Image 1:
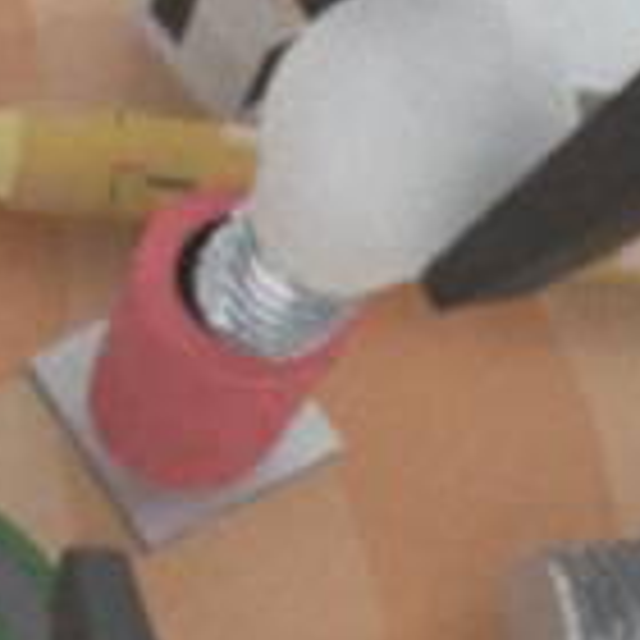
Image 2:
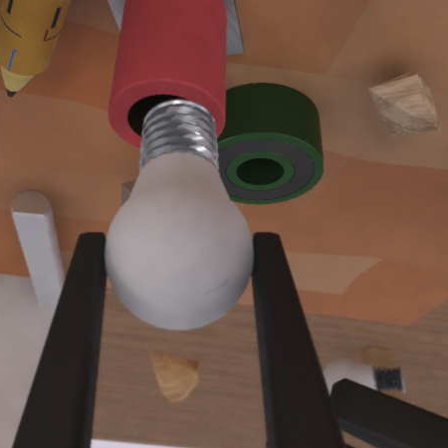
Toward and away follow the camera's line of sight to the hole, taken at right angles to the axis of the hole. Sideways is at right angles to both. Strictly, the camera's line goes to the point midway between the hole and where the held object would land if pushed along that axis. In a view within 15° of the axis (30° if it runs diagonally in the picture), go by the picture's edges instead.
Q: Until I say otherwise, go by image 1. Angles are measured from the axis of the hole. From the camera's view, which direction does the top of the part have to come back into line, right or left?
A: Left
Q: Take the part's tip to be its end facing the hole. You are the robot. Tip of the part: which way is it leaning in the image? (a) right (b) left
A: b
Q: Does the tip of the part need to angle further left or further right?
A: Further right
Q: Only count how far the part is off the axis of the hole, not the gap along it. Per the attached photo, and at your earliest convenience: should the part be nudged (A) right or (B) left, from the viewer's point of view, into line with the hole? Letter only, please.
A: B
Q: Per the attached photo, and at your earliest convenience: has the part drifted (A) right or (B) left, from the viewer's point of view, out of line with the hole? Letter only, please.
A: A
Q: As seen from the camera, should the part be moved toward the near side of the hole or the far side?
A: far
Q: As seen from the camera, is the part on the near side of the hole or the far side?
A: near
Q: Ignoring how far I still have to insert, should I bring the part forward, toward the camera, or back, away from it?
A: I should bring it back.
